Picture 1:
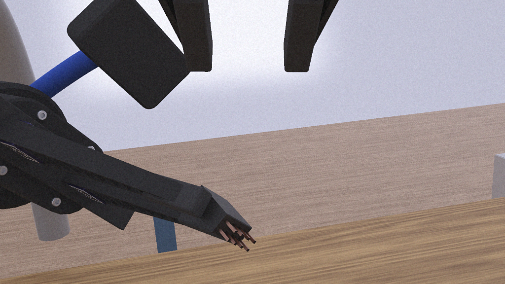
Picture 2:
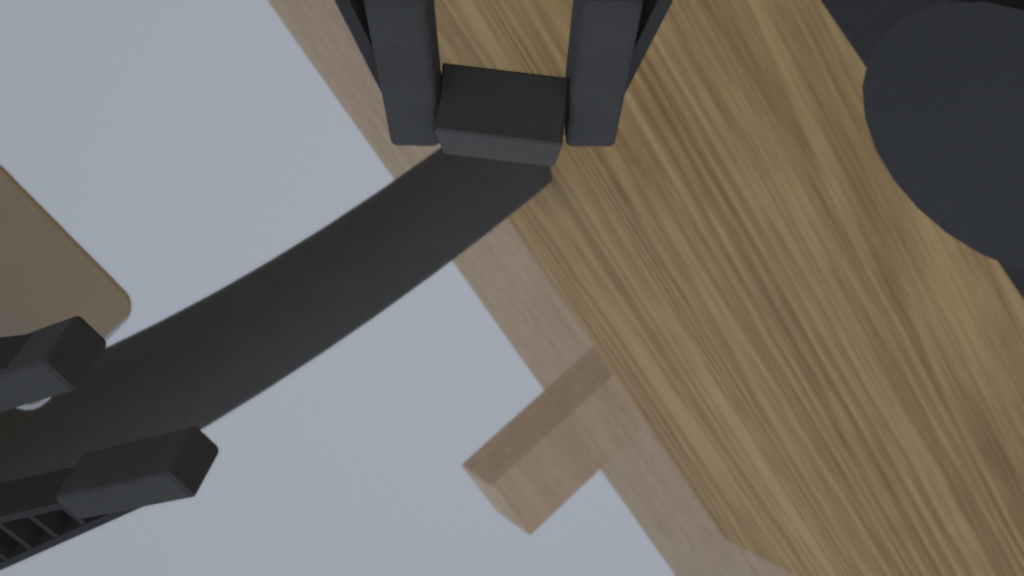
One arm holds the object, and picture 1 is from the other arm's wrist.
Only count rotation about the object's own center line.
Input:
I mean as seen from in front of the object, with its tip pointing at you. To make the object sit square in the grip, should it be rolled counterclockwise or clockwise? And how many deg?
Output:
Clockwise, 7°
